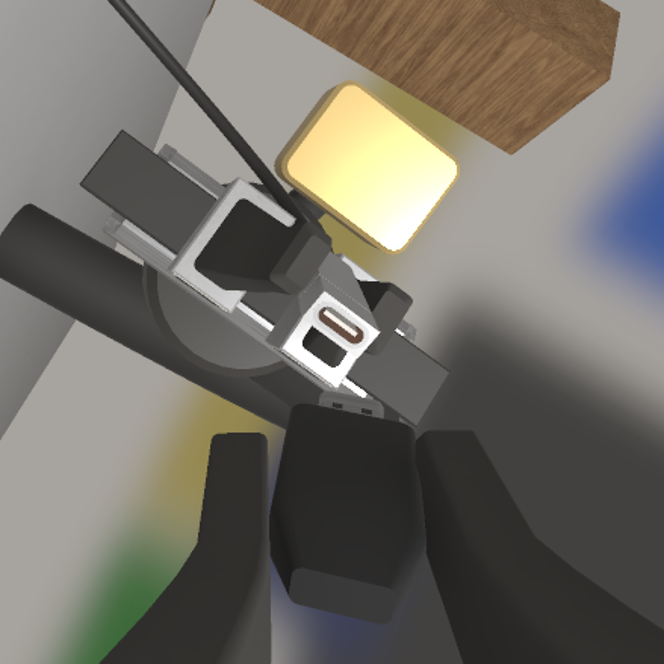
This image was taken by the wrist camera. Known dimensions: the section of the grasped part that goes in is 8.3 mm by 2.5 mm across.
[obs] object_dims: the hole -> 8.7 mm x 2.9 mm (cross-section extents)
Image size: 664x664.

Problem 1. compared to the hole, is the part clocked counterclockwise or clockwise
counterclockwise

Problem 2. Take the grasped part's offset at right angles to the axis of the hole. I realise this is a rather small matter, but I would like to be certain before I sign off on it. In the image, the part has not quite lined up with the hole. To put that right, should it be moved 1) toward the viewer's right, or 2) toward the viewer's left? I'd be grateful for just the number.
1

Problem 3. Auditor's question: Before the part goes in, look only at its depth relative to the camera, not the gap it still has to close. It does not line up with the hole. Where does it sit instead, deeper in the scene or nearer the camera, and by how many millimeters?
Deeper in the scene, 1.2 mm

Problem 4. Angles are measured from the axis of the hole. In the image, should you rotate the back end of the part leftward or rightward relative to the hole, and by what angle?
Rightward, 10°

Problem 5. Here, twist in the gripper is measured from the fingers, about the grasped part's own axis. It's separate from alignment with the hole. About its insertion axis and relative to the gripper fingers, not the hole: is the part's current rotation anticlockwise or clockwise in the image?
clockwise

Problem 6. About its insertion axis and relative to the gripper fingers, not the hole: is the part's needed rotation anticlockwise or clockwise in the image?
anticlockwise

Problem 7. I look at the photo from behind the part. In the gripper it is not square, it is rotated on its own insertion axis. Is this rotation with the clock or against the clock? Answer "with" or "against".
with
